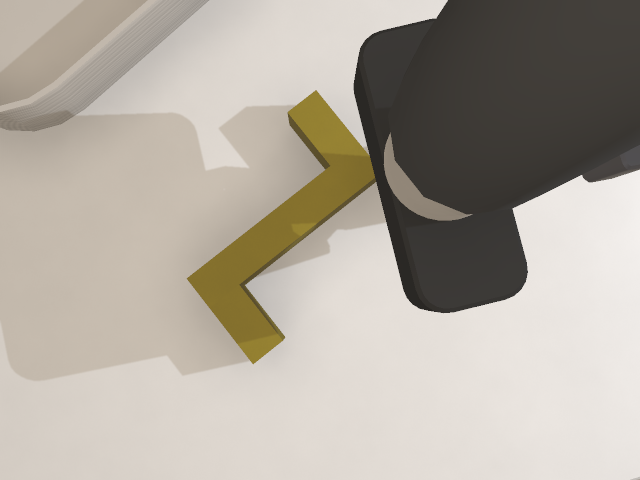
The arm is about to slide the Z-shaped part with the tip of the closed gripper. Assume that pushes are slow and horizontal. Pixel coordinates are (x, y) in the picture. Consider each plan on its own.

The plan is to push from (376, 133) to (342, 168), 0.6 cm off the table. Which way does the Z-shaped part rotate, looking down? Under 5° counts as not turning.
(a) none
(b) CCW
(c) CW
a

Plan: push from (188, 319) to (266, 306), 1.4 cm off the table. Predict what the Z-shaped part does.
It slides, and turns counterclockwise by about 15° (seen from above).

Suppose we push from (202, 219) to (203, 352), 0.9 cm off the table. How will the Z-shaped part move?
It slides, and turns counterclockwise by about 15° (seen from above).
